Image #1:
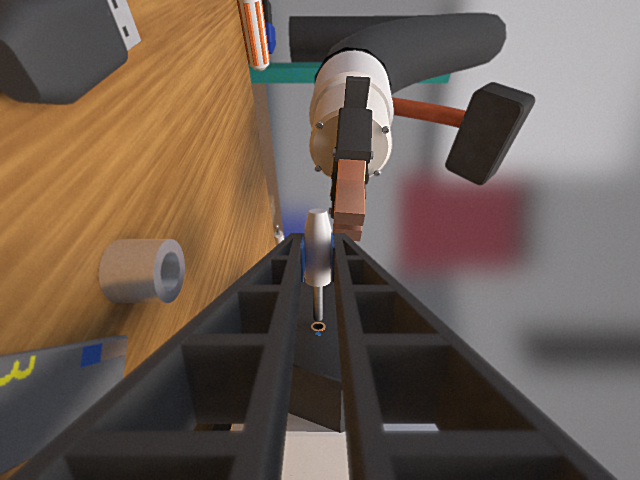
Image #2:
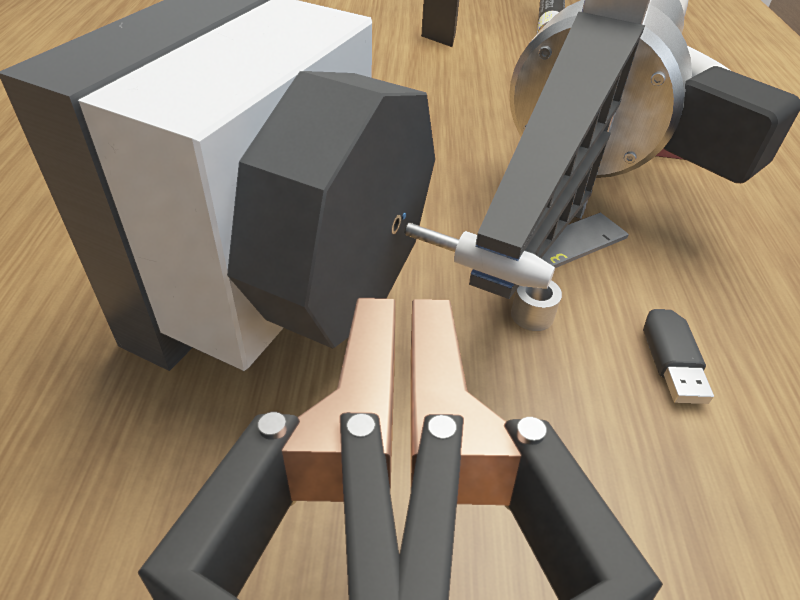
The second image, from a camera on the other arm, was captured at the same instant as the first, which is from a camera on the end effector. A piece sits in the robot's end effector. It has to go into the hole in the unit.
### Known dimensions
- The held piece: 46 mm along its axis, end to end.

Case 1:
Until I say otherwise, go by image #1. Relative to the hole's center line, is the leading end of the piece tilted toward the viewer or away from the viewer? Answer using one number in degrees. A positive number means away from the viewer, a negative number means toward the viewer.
0

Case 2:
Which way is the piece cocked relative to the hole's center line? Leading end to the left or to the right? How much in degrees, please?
0 deg
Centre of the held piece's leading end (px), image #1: (318, 319)
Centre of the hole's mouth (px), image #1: (318, 326)
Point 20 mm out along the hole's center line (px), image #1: (318, 283)
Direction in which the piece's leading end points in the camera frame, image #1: [0.00, 0.93, 0.36]
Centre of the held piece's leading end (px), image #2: (406, 228)
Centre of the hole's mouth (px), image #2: (396, 224)
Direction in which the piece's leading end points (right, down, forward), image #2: [-0.89, -0.34, 0.29]
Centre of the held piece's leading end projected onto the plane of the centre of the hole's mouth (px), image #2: (396, 224)
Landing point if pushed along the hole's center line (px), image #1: (318, 326)
